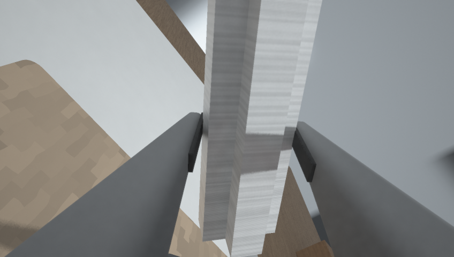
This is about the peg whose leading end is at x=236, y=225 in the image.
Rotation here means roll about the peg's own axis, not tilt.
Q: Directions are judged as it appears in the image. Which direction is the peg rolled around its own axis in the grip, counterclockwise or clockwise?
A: counterclockwise
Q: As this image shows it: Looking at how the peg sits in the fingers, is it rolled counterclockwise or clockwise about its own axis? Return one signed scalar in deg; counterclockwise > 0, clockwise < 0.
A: 14.6
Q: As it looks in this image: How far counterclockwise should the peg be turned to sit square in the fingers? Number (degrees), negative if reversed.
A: -14.6
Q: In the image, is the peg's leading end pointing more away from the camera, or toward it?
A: away
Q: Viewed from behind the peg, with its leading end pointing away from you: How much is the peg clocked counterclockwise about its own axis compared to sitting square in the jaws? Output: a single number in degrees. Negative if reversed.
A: 14.6
